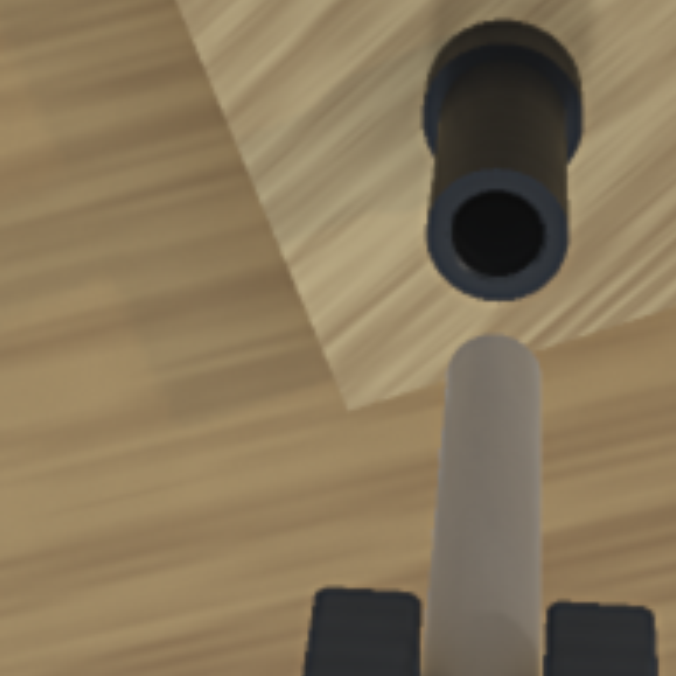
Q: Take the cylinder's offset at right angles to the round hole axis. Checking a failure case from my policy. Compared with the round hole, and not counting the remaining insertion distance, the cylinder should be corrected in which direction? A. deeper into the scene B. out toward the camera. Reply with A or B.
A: A

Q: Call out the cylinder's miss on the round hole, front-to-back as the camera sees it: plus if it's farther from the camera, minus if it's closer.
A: -4 mm
